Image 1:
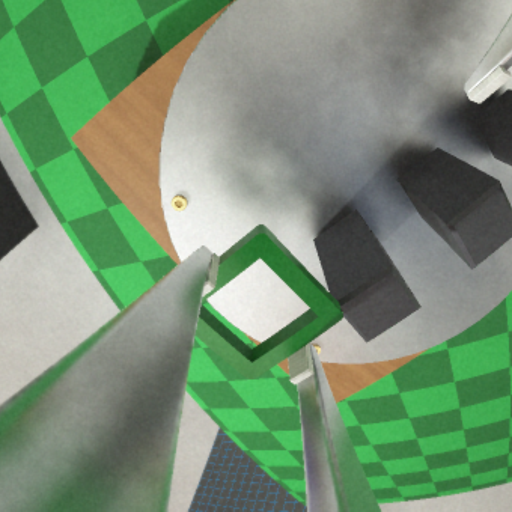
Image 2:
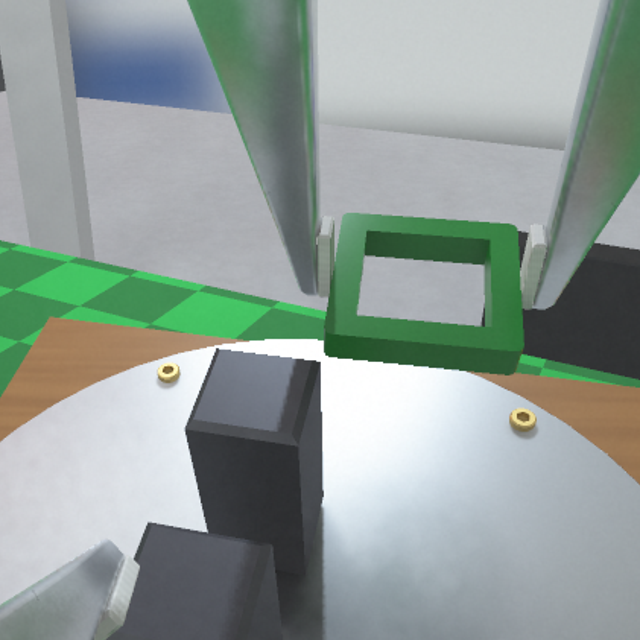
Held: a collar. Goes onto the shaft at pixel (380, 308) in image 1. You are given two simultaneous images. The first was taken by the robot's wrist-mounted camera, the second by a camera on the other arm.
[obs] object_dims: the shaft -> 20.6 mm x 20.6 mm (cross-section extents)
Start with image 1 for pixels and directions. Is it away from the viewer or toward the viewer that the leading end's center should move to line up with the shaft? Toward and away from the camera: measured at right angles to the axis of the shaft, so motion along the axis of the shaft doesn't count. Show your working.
Image 1: leading end at [255, 302], shaft at [380, 308]
Image 2: leading end at [421, 301], shaft at [254, 389]
Let g be the gap along the axis, d the offset away from image 1's camera, and s the offset to the right in image 1
s ≈ -34.1 mm
In image 1 it looks -15.7 mm out along the axis: 0.64 g + 0.75 d + 0.17 s = -15.7
In image 2 it looks 33.9 mm across the axis (right is positive): -0.75 d - 0.66 s = 33.9
Solving: g = 2.3 mm, d = -15.2 mm
So: Away

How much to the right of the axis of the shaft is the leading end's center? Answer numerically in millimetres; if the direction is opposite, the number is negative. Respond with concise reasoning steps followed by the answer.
Leading end at [255, 302], shaft at [380, 308]
Gap along the axis ≈ 2.4 mm
Pushed straight on, it lands at [255, 297]
Its miss has a component of 118.8 px to the left
Scale that way ≈ 3.49 px/mm
Offset = 118.8 / 3.49 = 34.0 mm
So: -34.0

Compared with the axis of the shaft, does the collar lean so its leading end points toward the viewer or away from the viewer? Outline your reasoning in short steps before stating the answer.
Leading end at [255, 302]
10 mm back along its center line: [255, 322]
If it were straight, that would be at [255, 323]
The difference has a component of 1.6 px toward the viewer
At about 3.11 px/mm, that's 1.6 / 3.11 = 0.5 mm
Its tail end leans asin(0.5 / 10) = 3° that way, so its leading end points away from the viewer
So: Away

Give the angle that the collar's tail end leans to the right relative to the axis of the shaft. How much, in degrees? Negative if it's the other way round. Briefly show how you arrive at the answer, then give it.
Leading end at [255, 302]
10 mm back along its center line: [255, 322]
If it were straight, that would be at [255, 323]
The difference has a component of 0.8 px to the right
At about 3.88 px/mm, that's 0.8 / 3.88 = 0.2 mm
Its tail end leans asin(0.2 / 10) = 1° that way, so its leading end points to the left
So: 1

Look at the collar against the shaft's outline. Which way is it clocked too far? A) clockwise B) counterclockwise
B

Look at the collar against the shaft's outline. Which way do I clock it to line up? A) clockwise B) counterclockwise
A
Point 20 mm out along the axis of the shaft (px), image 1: [399, 351]
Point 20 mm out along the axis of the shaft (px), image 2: [244, 306]
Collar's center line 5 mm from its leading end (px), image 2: [424, 281]
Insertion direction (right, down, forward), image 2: [0.09, 0.67, 0.73]
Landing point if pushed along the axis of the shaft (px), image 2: [420, 310]
